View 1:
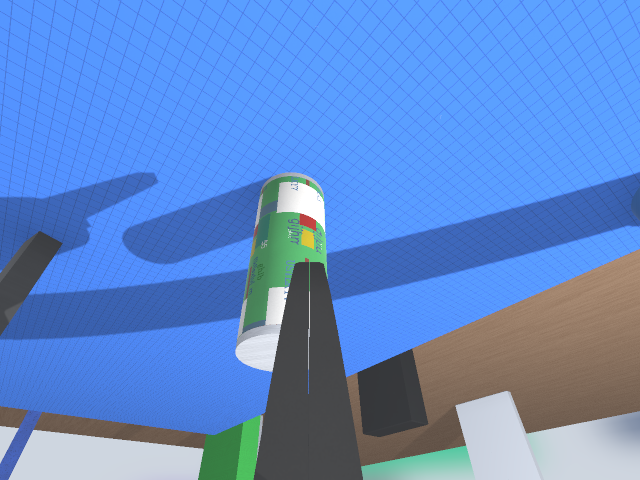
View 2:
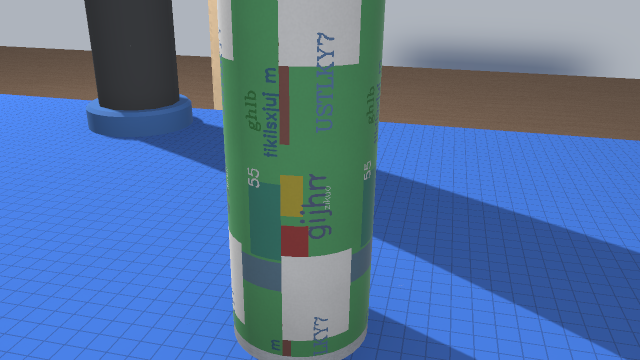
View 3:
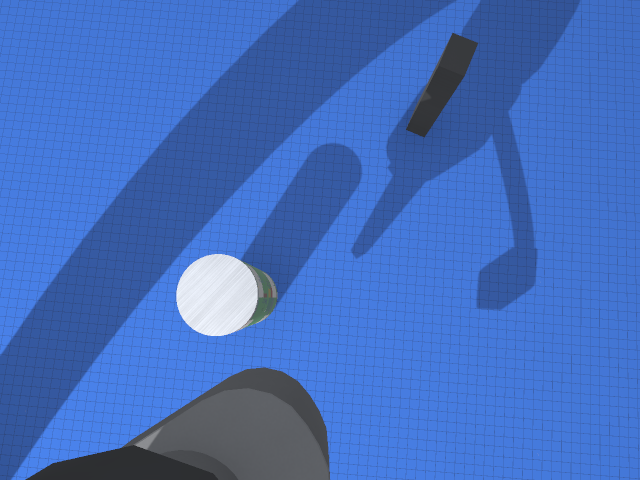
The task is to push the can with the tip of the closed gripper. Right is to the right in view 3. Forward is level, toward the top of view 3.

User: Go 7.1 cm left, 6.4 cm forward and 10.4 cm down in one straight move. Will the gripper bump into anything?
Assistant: Yes
